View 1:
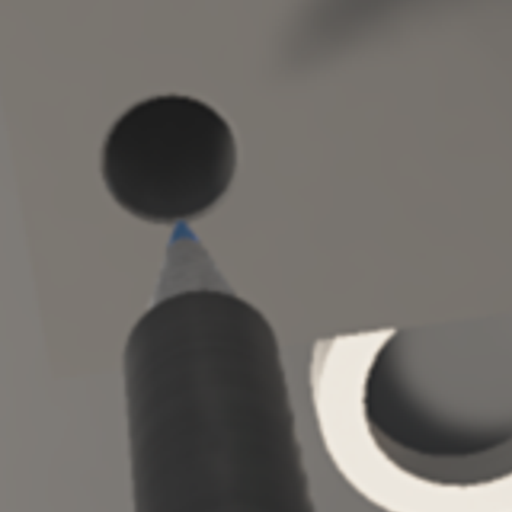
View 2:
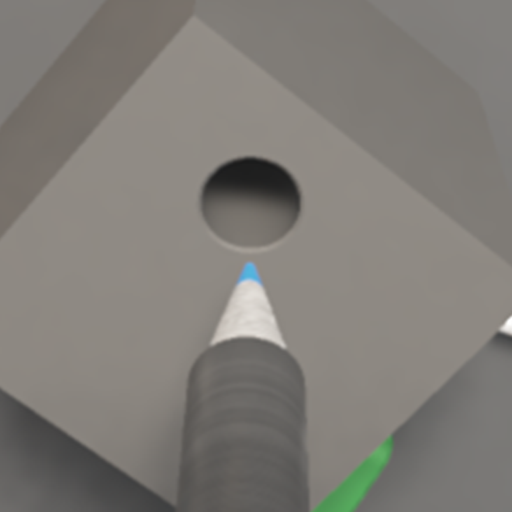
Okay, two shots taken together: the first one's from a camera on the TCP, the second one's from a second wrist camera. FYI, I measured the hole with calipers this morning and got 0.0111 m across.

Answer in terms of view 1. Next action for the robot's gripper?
It's lined up and straight, so push it straight in.
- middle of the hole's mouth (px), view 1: (171, 159)
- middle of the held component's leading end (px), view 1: (181, 227)
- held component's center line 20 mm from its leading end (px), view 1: (198, 340)
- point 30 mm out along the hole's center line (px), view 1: (194, 310)
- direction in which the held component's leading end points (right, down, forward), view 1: [-0.02, -0.39, 0.92]
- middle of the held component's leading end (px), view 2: (249, 267)
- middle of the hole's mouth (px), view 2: (250, 205)
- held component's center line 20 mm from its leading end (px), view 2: (246, 368)
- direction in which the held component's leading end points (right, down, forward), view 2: [0.00, -0.43, 0.90]
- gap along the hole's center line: 15 mm
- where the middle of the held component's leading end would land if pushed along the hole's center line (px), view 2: (251, 205)
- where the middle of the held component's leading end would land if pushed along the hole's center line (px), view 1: (170, 158)
